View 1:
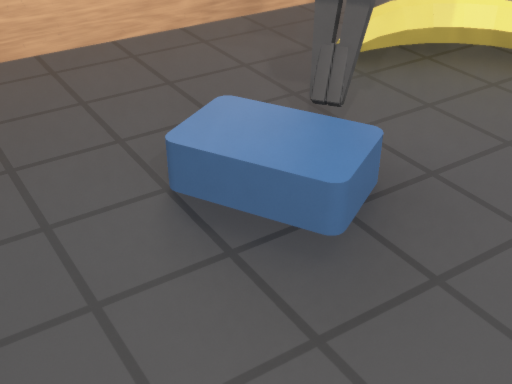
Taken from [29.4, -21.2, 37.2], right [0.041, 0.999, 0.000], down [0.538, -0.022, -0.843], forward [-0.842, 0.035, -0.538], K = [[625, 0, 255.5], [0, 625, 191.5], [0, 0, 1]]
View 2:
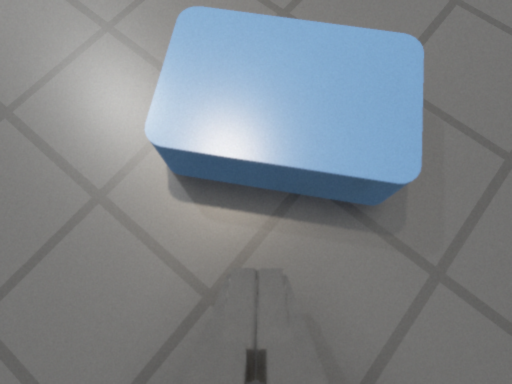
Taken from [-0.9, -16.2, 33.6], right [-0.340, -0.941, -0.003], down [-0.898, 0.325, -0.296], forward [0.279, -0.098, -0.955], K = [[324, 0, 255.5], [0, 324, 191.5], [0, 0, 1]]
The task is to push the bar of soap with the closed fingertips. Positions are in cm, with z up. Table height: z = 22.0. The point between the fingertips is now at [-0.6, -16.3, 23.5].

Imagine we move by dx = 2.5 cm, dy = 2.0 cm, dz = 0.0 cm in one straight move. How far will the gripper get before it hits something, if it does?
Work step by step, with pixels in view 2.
Path of the gripper's tip: [257, 281] to [169, 228]
Height above the table: 1.5 cm to 1.5 cm
Nothing is in the way.
Answer: All the way
